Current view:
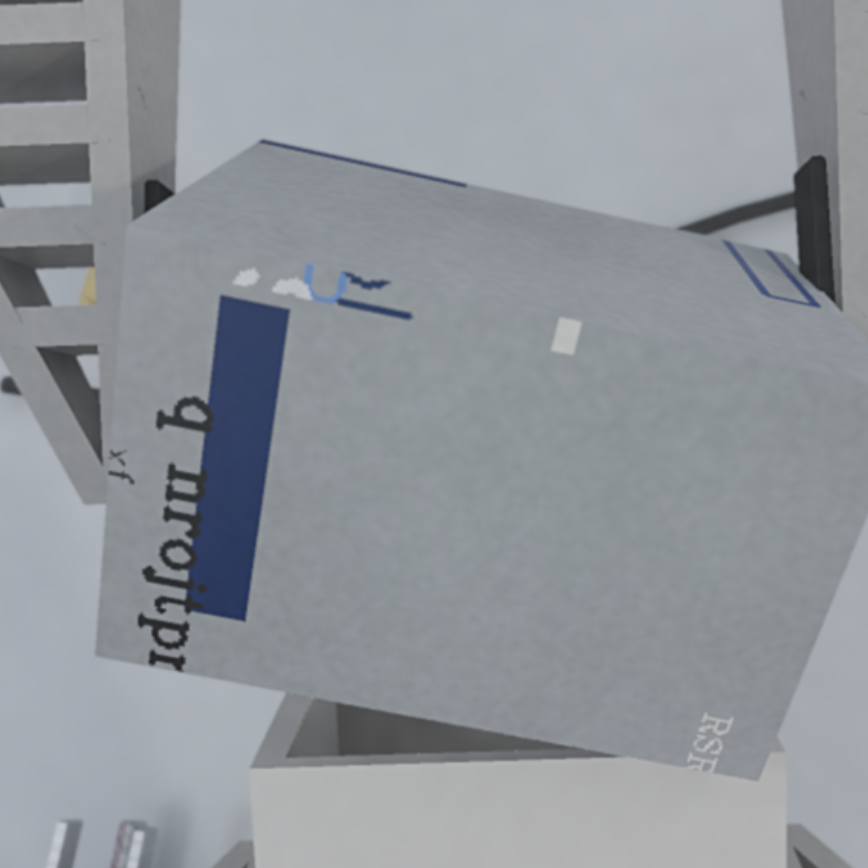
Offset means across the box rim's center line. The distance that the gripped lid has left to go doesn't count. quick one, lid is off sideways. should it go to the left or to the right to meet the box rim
to the right
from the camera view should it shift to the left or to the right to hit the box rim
to the right
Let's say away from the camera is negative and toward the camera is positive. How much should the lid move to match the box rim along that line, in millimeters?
-2.9 mm
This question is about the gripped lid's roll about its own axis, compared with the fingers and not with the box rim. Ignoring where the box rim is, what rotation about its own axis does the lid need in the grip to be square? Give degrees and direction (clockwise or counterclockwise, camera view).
2° counterclockwise
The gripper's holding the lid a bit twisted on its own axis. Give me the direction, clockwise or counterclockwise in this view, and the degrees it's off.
Clockwise, 2°
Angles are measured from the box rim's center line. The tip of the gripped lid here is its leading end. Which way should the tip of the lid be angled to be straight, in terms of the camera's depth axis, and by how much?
Toward the camera, 16°
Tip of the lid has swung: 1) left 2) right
1
